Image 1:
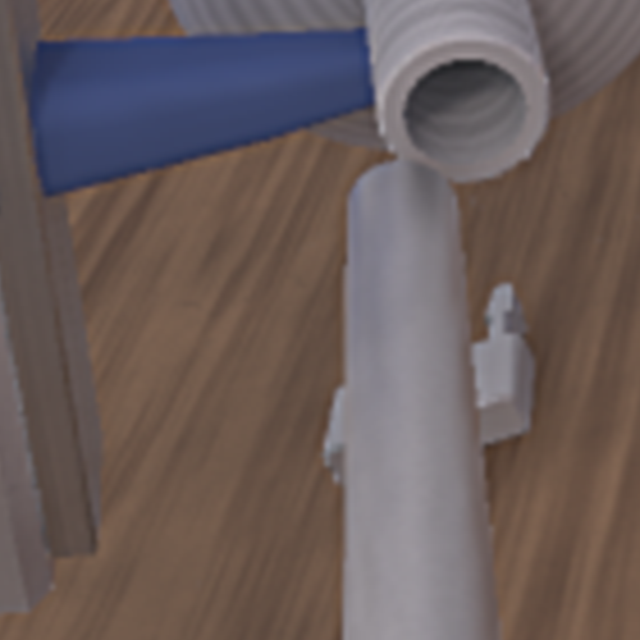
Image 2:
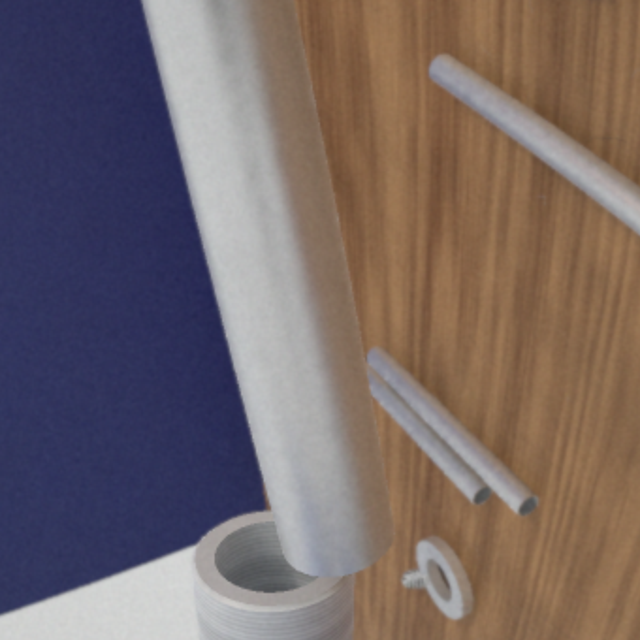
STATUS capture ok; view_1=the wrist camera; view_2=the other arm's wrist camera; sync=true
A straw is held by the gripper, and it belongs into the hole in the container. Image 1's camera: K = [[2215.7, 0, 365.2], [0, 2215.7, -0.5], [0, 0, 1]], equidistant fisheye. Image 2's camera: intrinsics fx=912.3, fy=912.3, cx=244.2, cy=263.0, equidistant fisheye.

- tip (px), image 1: [402, 211]
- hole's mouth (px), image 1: [465, 112]
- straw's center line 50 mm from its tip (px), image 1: [416, 522]
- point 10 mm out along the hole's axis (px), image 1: [476, 174]
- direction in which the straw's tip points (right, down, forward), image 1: [0.00, -0.33, 0.94]
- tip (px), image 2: [338, 538]
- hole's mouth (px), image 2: [272, 555]
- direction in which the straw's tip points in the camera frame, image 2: [0.22, 0.90, 0.37]
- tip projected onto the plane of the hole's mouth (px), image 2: [337, 594]
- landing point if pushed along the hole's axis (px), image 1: [397, 171]
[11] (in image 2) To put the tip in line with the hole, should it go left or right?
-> left
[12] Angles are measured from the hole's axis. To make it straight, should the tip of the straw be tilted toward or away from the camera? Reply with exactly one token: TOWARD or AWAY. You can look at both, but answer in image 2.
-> TOWARD
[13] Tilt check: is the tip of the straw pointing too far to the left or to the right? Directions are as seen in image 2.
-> right
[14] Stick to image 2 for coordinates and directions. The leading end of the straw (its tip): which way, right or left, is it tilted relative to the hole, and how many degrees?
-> Right, 9°
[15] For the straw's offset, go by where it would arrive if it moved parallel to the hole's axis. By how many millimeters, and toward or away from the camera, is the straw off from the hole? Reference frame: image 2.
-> 6.1 mm toward the camera.
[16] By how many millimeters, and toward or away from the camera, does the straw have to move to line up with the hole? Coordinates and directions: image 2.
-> 6.1 mm away from the camera.
